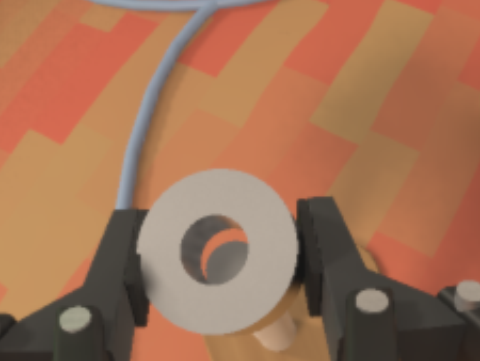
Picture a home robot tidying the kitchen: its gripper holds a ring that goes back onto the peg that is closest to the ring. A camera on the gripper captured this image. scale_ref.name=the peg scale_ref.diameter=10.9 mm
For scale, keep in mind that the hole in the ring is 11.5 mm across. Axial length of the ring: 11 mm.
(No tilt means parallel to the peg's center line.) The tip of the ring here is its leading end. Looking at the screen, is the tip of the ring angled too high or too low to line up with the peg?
Too high

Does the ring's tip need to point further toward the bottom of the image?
Yes

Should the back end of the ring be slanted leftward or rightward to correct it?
It should be slanted rightward.

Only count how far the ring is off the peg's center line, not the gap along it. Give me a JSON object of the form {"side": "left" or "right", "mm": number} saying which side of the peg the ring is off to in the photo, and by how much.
{"side": "right", "mm": 1}
